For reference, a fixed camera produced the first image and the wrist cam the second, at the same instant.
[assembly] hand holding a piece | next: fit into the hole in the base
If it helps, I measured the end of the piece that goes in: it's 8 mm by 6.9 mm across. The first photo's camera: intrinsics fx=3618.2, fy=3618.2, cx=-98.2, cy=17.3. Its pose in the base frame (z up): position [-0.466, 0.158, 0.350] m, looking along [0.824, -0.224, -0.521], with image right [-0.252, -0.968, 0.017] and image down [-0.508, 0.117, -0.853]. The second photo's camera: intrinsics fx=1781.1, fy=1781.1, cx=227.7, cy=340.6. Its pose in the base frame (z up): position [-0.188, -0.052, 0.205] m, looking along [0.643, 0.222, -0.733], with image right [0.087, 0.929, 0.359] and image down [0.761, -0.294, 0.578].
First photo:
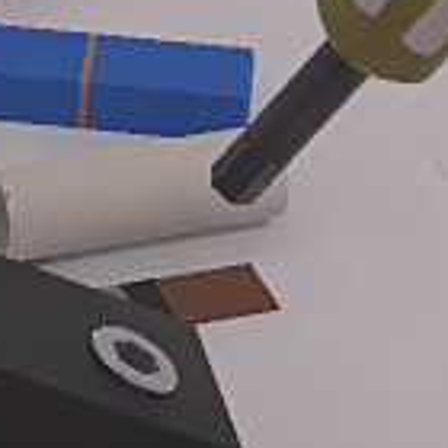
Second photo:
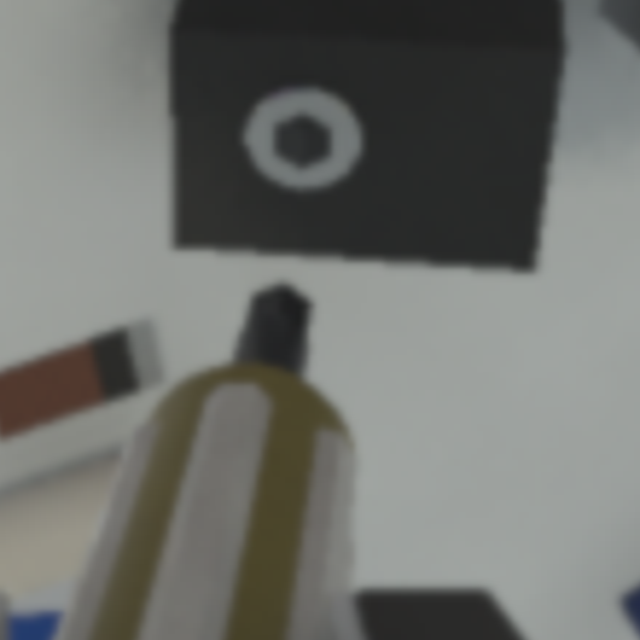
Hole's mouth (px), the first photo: (136, 357)
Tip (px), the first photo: (229, 187)
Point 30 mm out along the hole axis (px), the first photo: (240, 199)
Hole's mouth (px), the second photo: (302, 141)
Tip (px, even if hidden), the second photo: (280, 311)
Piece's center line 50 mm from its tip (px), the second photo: (232, 532)
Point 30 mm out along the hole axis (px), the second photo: (280, 284)
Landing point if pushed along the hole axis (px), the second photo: (301, 172)
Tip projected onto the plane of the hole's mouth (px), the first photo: (130, 338)
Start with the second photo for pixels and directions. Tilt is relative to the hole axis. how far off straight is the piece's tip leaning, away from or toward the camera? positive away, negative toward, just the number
+14°
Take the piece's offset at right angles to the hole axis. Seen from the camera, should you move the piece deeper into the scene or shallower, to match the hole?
Shallower
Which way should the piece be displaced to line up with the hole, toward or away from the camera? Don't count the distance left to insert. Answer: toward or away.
toward
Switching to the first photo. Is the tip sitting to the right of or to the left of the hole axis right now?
Left
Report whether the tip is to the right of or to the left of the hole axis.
Left
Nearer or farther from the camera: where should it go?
nearer
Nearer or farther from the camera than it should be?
farther
